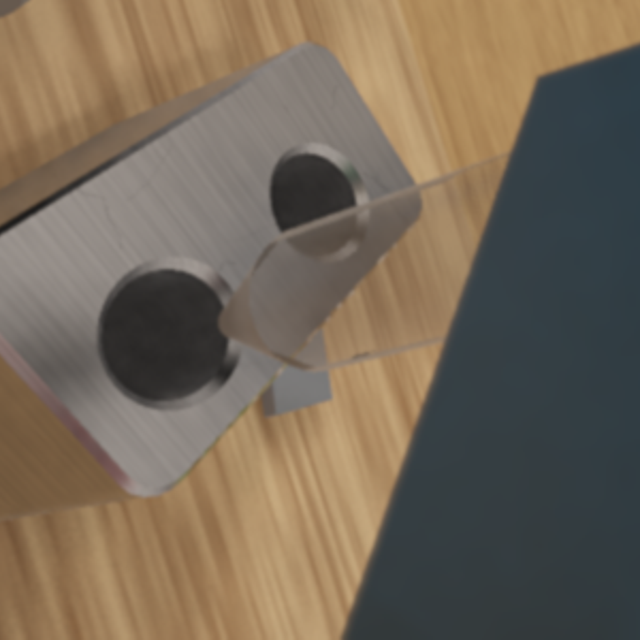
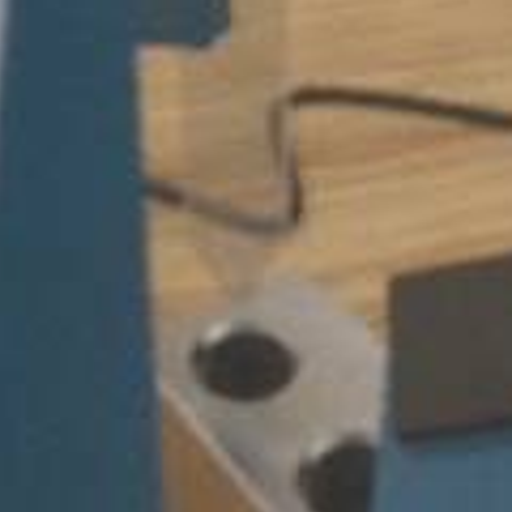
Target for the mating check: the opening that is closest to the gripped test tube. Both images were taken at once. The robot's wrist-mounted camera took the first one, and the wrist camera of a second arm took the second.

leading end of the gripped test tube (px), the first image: [234, 321]
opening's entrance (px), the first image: [176, 331]
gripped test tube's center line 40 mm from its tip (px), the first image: [424, 264]
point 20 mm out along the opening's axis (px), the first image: [261, 308]
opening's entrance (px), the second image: [245, 359]
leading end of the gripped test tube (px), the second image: [238, 297]
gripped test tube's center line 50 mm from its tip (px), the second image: [234, 98]
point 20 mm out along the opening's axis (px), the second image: [243, 292]
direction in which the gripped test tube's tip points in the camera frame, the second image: [-0.01, 0.87, 0.49]
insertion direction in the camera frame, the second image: [0.00, 0.84, 0.54]
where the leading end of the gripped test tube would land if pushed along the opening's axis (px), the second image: [240, 352]
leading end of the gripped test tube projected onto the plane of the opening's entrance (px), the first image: [164, 340]
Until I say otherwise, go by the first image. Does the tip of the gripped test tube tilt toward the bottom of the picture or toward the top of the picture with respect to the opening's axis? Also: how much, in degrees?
down, 1°
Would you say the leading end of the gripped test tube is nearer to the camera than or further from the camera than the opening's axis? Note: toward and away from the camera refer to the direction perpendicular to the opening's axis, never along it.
nearer
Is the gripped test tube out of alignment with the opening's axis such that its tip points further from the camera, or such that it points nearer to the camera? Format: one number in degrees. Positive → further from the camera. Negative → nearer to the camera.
3
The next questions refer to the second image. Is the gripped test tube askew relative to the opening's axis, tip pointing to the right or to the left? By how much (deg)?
left, 1°
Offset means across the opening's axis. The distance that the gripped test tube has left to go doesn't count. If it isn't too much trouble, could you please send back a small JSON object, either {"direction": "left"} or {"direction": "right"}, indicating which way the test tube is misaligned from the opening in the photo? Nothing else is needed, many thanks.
{"direction": "left"}
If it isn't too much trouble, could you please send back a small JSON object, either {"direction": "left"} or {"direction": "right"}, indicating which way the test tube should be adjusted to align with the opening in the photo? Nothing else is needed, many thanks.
{"direction": "right"}
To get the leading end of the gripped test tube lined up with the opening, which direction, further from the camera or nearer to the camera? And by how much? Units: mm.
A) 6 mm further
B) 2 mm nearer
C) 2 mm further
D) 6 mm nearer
B
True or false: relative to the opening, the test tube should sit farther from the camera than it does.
False
